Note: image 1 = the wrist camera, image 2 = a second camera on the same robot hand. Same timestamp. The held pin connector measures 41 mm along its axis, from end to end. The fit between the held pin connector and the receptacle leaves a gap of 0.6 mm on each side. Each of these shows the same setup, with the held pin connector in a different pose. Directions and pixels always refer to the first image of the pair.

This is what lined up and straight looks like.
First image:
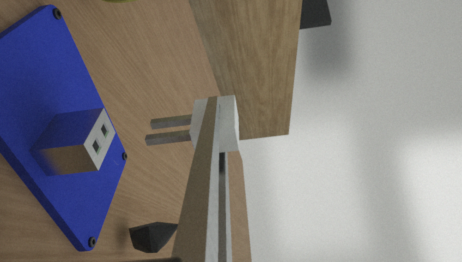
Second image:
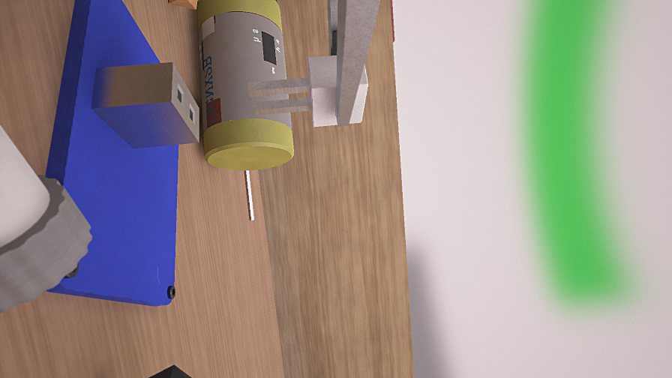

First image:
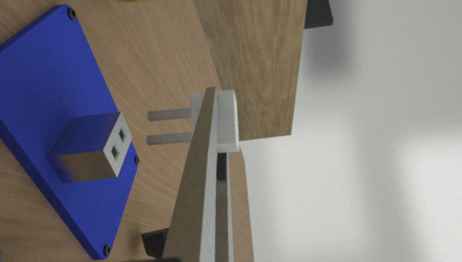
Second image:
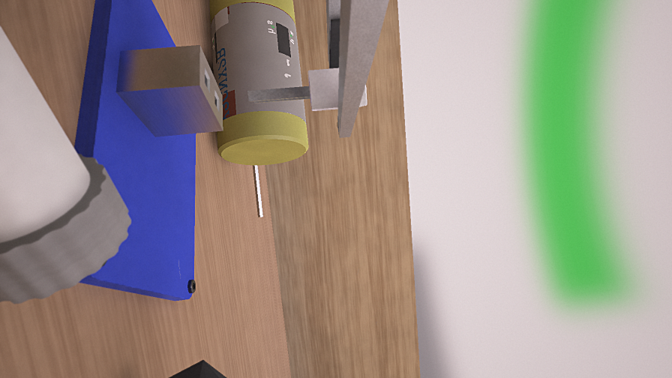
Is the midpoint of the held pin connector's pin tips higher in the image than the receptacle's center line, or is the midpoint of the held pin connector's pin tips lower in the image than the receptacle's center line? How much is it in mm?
5.1 mm higher
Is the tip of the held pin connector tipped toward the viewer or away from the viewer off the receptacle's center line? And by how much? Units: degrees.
0.3° away
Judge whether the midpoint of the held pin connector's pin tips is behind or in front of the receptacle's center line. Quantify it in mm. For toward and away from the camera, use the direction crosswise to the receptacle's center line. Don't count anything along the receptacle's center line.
5.1 mm behind
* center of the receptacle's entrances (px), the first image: (119, 143)
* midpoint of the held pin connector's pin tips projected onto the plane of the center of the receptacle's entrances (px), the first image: (122, 131)
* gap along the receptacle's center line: 12.5 mm

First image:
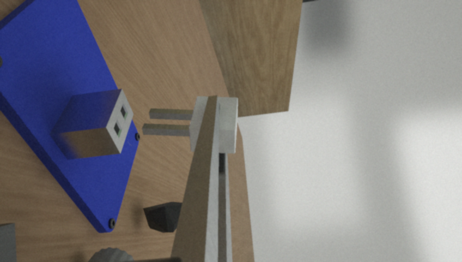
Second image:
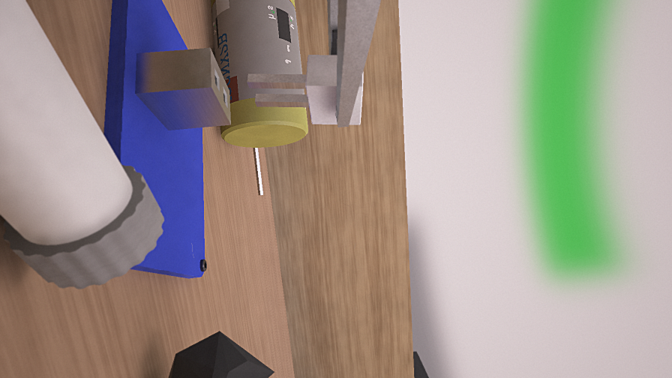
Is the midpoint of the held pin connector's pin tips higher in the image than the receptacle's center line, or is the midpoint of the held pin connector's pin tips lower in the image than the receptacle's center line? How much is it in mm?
1.9 mm lower
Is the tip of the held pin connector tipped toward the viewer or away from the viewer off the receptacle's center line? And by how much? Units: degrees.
2.4° toward
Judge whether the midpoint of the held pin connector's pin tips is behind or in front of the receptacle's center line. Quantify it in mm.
1.0 mm behind
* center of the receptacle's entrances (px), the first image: (121, 120)
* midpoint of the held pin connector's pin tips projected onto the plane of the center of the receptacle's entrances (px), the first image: (122, 124)
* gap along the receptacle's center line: 11.7 mm

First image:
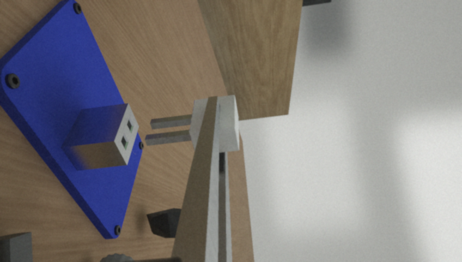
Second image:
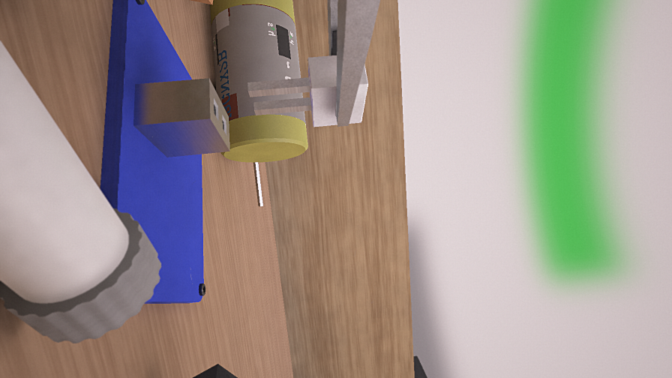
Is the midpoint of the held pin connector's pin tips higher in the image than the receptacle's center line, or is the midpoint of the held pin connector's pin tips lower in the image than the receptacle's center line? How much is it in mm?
0.7 mm lower
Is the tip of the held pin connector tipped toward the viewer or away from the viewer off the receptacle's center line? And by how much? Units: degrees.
0.0°
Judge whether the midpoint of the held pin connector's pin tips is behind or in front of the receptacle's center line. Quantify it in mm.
6.1 mm in front
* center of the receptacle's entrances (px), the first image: (127, 133)
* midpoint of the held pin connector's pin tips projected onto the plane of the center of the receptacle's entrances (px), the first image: (122, 135)
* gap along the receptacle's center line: 12.9 mm

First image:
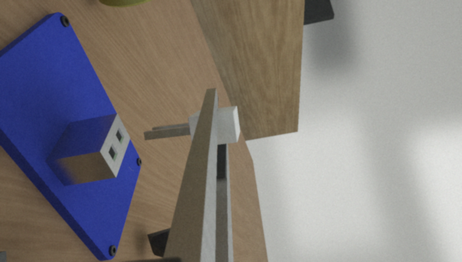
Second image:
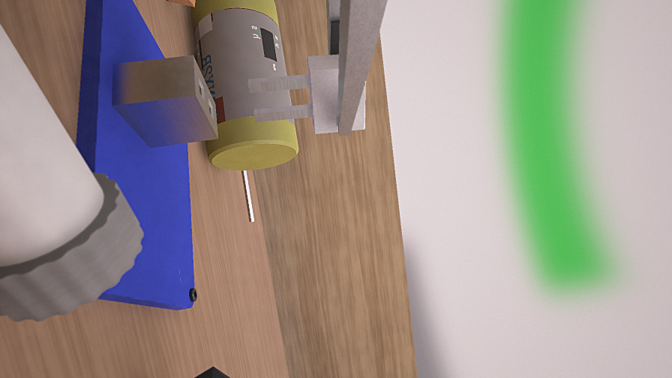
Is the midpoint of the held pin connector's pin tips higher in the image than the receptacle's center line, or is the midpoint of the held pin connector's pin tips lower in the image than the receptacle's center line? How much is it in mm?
2.2 mm higher
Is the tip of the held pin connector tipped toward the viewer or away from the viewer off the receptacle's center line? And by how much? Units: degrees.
1.2° toward
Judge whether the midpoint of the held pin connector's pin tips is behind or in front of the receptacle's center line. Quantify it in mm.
3.2 mm behind
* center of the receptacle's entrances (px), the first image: (116, 144)
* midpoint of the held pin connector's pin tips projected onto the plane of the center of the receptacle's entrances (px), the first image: (119, 138)
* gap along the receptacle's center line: 15.3 mm
